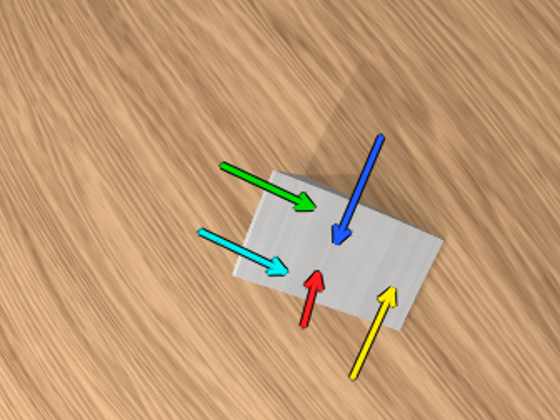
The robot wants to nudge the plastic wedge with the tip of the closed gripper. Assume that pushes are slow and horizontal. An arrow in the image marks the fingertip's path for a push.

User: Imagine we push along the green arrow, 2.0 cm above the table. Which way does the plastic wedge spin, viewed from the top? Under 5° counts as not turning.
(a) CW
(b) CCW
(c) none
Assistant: a
